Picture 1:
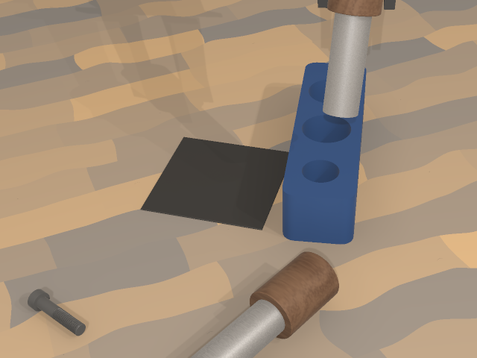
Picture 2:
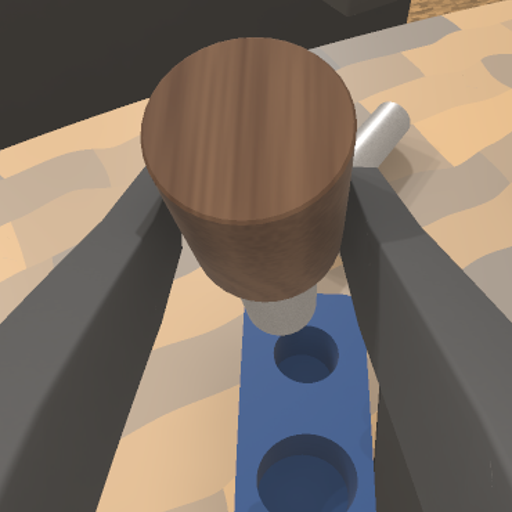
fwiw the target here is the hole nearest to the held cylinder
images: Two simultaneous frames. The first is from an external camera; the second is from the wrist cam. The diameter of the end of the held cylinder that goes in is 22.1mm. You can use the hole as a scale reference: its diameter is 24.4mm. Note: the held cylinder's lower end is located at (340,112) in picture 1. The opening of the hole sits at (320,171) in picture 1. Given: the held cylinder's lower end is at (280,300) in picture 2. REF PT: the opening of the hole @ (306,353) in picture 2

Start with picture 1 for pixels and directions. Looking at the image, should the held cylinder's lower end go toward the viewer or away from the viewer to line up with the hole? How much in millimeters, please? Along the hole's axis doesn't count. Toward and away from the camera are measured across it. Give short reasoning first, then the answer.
Picture 1: bottom at (340,112), hole at (320,171)
Picture 2: bottom at (280,300), hole at (306,353)
Let g be the gap along the axis, d the offset away from picture 1's camera, and s the offset to the right in picture 1
s ≈ 11.1 mm
In picture 1 it looks 36.7 mm out along the axis: 0.79 g + 0.61 d - 0.01 s = 36.7
In picture 2 it looks 15.1 mm out along the axis: 0.46 g - 0.87 d - 0.17 s = 15.1
Solving: g = 43.8 mm, d = 3.6 mm
Answer: 3.6 mm toward
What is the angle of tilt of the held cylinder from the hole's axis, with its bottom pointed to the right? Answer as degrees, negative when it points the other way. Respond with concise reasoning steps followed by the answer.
Bottom at (340,112)
50 mm back along its center line: (351,32)
If it were straight, that would be at (343,40)
The difference has a component of 7.7 px to the right
At about 1.7 px/mm, that's 7.7 / 1.7 = 4.5 mm
Its rear end leans asin(4.5 / 50) = 5° that way, so its bottom points to the left
Answer: -5
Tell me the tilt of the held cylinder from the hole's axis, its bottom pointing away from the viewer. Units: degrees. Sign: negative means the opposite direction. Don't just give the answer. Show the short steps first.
If it were straight, the held cylinder would be seen about 57° from end-on
It's seen about 74° from end-on
Its rear end leans 74 - 57 = 17° away from the viewer, so its bottom points toward the viewer
Answer: -17
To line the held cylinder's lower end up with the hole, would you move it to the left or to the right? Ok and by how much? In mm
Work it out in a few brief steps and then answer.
Bottom at (340,112), hole at (320,171)
Gap along the axis ≈ 43.7 mm
Pushed straight in, it lands at (337,168)
Its miss has a component of 17.2 px to the right
Scale that way ≈ 1.54 px/mm
Offset = 17.2 / 1.54 = 11.2 mm
Answer: 11.2 mm left
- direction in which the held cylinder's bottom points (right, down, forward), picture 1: [-0.08, 0.93, 0.35]
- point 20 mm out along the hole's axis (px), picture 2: (310,327)
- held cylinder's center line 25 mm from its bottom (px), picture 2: (276,278)
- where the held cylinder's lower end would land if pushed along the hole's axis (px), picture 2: (276,362)
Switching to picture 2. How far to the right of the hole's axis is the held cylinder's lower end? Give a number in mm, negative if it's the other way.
-10.5
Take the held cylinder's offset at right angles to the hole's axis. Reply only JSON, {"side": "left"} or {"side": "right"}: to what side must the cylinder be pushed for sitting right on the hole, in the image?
{"side": "right"}
